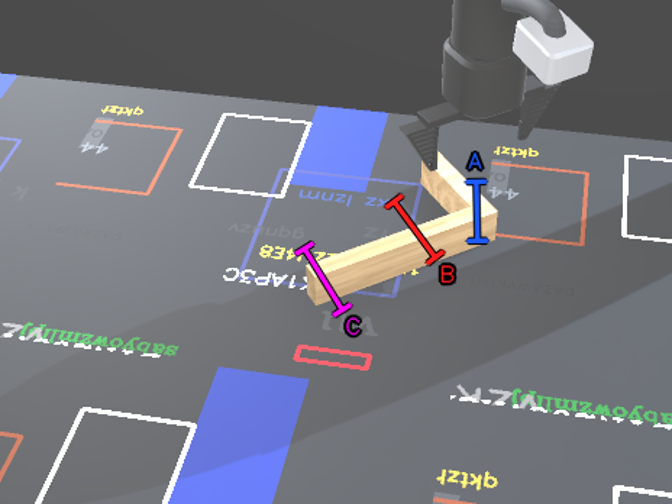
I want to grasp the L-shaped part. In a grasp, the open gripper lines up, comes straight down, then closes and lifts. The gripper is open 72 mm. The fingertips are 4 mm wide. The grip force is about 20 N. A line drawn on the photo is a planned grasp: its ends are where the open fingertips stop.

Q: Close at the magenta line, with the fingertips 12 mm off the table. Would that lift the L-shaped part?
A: Yes.
